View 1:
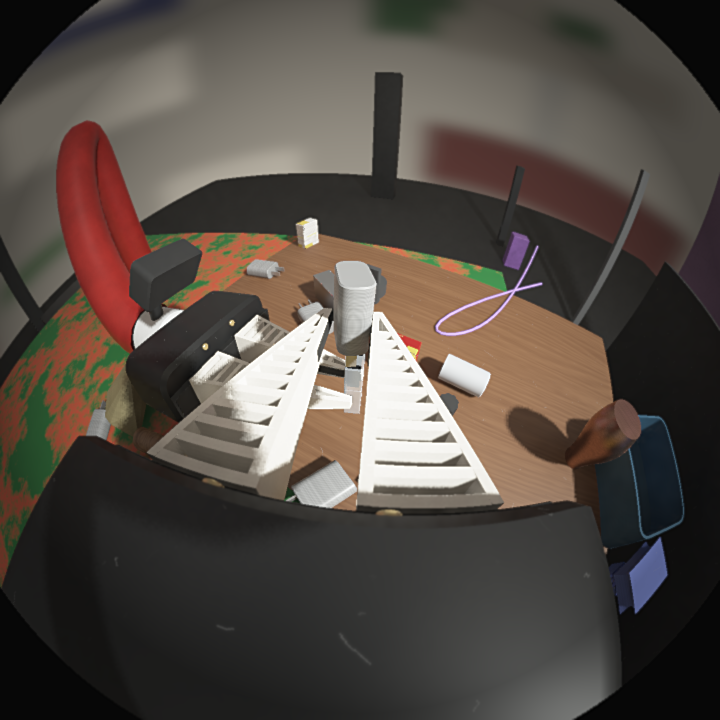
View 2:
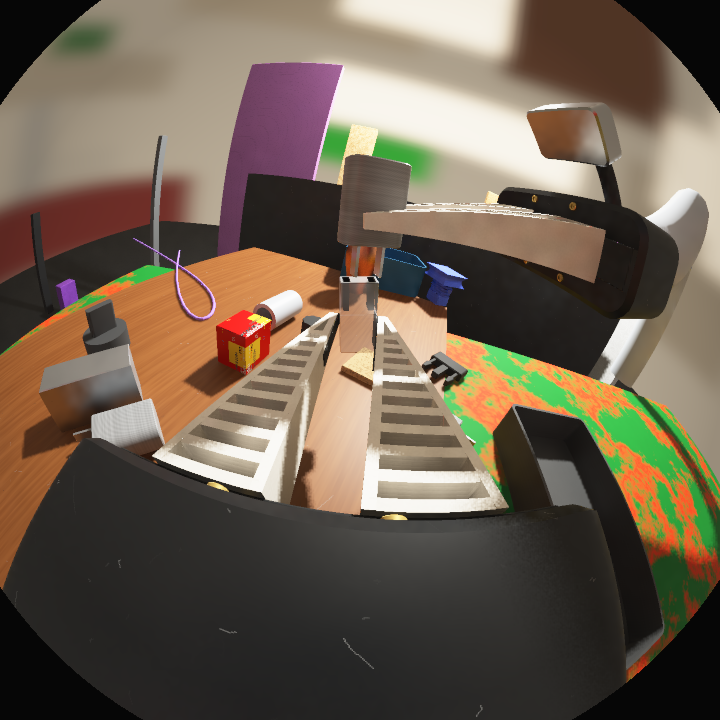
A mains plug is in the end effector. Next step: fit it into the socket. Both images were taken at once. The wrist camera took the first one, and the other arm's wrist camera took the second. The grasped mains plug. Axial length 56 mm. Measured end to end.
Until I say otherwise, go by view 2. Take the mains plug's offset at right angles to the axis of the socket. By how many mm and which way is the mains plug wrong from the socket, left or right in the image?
3.3 mm right
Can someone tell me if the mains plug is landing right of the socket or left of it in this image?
It's landing right of it.
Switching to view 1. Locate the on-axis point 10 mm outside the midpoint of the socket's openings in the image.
[356, 347]
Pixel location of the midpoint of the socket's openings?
[355, 360]
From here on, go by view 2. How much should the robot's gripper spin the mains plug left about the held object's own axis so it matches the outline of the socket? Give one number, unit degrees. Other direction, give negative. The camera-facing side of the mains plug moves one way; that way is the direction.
15
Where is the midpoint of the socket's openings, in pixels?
[358, 279]
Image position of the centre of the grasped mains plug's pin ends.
[365, 275]
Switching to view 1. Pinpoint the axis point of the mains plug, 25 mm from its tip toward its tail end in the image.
[350, 325]
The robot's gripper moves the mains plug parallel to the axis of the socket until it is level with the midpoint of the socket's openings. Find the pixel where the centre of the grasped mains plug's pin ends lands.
[348, 362]
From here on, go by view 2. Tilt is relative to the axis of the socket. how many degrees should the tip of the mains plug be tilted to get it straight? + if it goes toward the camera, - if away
-2°
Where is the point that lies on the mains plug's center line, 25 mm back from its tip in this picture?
[371, 225]
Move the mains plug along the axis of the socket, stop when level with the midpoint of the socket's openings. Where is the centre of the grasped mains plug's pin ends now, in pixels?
[365, 281]
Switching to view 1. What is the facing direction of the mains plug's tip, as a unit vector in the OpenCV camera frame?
[-0.07, 0.75, 0.66]
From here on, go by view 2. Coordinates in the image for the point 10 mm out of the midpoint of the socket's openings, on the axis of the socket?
[359, 260]
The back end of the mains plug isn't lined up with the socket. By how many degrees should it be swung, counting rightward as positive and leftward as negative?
-4°
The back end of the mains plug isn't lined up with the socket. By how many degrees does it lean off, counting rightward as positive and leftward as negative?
+4°
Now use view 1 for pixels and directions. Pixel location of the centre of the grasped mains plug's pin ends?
[348, 358]
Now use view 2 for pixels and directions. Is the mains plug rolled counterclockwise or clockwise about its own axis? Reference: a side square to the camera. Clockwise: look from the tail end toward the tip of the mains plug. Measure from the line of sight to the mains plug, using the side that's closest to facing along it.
Counterclockwise
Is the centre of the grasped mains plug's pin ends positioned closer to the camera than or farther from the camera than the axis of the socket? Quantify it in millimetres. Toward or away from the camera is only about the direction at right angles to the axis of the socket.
3.3 mm closer
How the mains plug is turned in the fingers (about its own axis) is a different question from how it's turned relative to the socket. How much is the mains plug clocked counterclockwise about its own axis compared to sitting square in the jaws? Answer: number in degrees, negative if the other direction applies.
15
